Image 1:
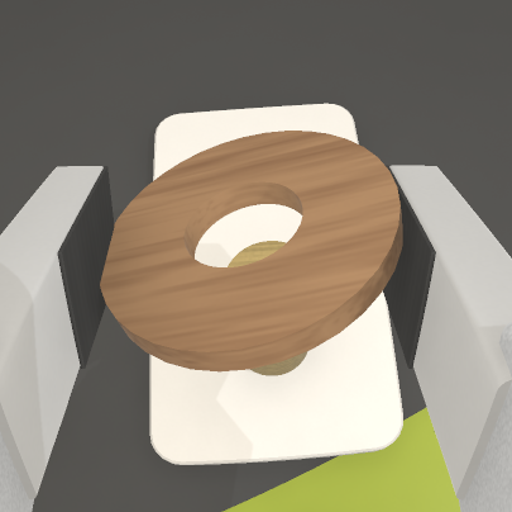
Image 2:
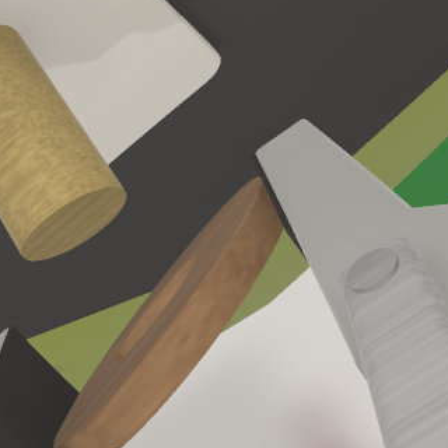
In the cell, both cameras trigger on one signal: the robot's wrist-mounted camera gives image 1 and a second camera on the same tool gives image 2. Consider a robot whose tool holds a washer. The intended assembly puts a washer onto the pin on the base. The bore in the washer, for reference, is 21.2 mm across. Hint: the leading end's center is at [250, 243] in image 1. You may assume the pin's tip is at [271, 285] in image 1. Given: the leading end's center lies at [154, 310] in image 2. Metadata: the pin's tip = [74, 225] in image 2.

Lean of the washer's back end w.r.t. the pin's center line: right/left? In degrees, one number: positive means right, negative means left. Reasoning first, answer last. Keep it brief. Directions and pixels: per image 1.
Leading end at [250, 243]
10 mm back along its center line: [234, 201]
If it were straight, that would be at [248, 216]
The difference has a component of 14.3 px left
At about 6.11 px/mm, that's 14.3 / 6.11 = 2.3 mm
Its back end leans asin(2.3 / 10) = 13° that way, so its leading end points right
Final answer: -13

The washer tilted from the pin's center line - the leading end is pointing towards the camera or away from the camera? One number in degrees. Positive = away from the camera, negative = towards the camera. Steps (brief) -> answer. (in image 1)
Leading end at [250, 243]
10 mm back along its center line: [234, 201]
If it were straight, that would be at [248, 216]
The difference has a component of 18.8 px away from the camera
At about 5.33 px/mm, that's 18.8 / 5.33 = 3.5 mm
Its back end leans asin(3.5 / 10) = 20° that way, so its leading end points towards the camera
Final answer: -20

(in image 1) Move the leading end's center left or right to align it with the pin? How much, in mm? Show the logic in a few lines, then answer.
Leading end at [250, 243], pin at [271, 285]
Gap along the axis ≈ 19.5 mm
Pushed straight on, it lands at [254, 285]
Its miss has a component of 17.6 px left
Scale that way ≈ 4.85 px/mm
Offset = 17.6 / 4.85 = 3.6 mm
Final answer: Right, 3.6 mm
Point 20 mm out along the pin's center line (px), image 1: [271, 242]
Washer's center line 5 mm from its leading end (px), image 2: [179, 329]
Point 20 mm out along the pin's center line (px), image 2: [138, 325]
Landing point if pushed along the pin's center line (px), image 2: [90, 212]
